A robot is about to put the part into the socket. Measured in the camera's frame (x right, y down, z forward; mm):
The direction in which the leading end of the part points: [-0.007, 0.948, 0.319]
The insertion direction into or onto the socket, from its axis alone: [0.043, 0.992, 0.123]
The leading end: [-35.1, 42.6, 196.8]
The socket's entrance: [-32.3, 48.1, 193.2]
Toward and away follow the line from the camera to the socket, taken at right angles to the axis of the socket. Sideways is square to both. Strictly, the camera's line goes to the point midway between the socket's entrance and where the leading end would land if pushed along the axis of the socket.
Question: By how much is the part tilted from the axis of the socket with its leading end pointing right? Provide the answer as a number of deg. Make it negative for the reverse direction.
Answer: -1
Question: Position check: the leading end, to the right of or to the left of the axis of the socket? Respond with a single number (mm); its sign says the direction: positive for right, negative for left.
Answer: -1.7
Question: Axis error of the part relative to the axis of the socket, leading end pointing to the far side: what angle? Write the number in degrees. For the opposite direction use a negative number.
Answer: 12
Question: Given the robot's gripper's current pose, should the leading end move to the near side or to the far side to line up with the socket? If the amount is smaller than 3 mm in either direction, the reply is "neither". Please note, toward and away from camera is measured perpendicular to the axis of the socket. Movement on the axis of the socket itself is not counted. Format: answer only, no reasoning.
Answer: near side
